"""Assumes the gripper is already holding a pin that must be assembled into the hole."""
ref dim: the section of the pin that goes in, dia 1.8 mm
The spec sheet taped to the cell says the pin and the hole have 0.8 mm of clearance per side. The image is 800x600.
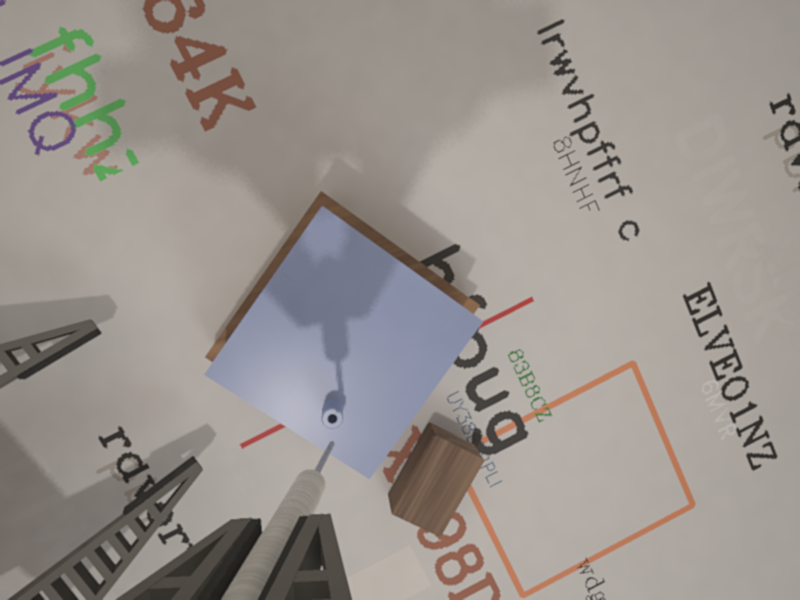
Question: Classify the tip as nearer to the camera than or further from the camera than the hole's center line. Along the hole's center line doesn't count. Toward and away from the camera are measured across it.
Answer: Further

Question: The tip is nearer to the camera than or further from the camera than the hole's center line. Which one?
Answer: Further

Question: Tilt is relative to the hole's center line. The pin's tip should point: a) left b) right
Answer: a

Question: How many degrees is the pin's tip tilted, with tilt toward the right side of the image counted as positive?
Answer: 9.5°

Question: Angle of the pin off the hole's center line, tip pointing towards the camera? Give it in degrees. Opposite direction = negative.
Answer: -3.8

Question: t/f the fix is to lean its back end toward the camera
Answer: false
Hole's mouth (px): [332, 418]
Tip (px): [333, 441]
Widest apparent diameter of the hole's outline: 10 px
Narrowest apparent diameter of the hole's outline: 10 px
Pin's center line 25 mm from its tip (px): [316, 472]
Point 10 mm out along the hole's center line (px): [332, 430]
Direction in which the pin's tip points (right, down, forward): [0.06, -0.04, 1.00]
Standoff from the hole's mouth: 12.6 mm
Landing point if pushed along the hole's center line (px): [333, 426]
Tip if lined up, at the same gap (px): [331, 433]
